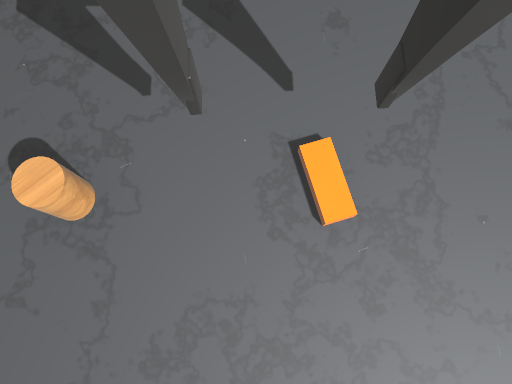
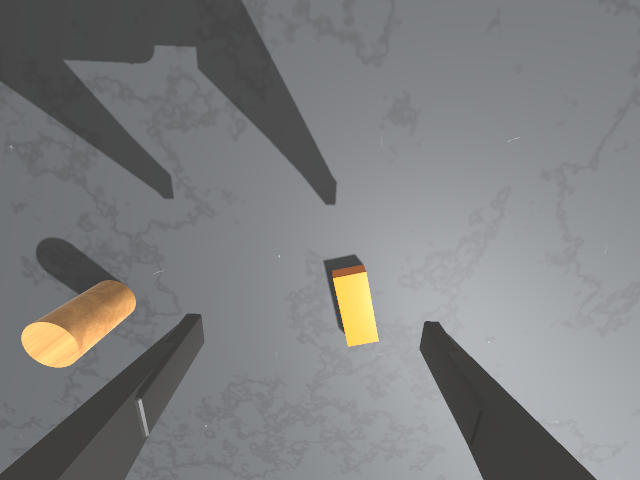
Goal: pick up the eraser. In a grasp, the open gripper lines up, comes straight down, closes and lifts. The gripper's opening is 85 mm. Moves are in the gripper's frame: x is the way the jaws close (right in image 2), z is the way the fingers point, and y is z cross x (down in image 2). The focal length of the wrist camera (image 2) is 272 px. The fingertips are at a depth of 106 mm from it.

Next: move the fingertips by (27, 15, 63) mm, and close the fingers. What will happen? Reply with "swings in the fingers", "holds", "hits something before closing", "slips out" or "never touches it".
holds

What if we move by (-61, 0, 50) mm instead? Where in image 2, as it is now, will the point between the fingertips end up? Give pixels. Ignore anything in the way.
(205, 272)

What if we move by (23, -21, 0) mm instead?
(378, 286)

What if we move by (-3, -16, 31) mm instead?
(309, 261)
